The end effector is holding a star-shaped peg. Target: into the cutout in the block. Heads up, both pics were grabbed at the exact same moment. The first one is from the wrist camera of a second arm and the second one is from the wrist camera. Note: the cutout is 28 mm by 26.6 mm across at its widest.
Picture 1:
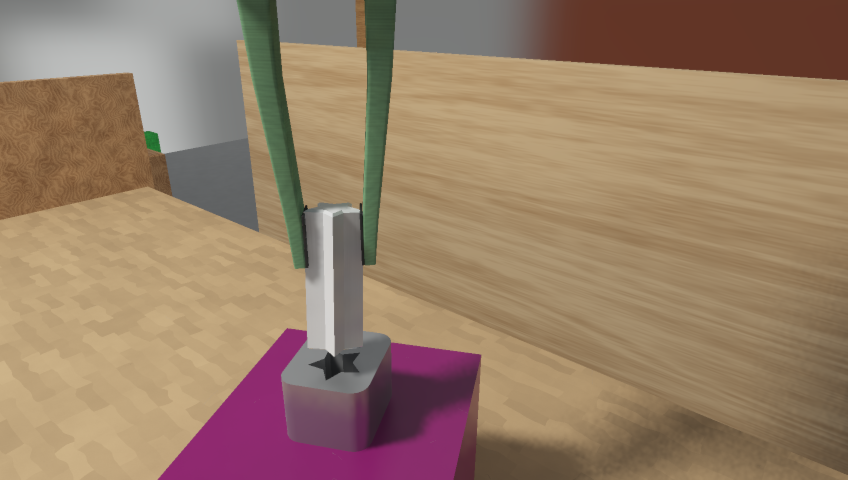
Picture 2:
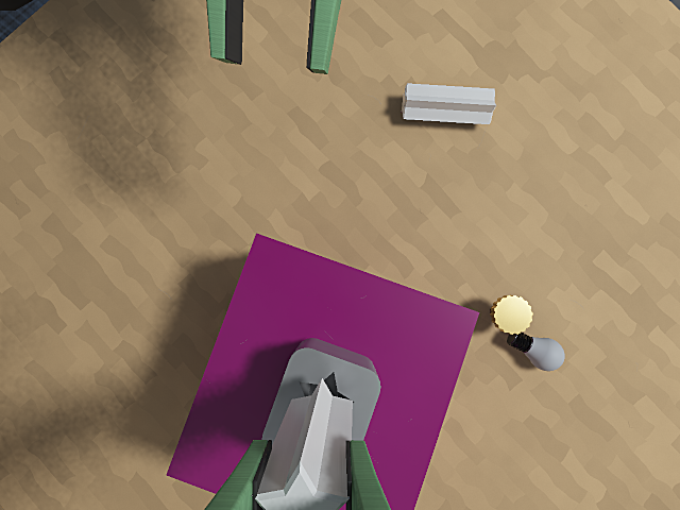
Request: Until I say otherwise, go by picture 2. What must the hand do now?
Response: Swing the star-shaped peg's back end 5.9° closer to the camera, pivoting on its leading end. Roll it 19.3° clockwise, as seen from its back end. Then slide it straight in.
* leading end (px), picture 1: [335, 345]
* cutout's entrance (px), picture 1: [336, 363]
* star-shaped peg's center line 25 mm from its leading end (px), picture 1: [335, 299]
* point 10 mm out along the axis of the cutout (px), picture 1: [335, 346]
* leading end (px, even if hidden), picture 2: [322, 408]
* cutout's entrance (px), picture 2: [323, 401]
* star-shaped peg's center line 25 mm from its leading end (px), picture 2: [316, 434]
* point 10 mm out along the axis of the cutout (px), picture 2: [322, 407]
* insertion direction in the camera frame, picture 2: [0.00, 0.07, 1.00]
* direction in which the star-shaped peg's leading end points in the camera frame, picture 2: [0.04, -0.03, 1.00]
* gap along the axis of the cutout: 11.0 mm
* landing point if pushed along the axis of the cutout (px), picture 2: [323, 401]
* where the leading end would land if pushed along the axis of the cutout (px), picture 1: [336, 363]
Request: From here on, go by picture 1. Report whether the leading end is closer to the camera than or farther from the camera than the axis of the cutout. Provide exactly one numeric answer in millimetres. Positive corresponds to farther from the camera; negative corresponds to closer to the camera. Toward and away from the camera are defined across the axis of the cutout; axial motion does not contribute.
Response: 0.2
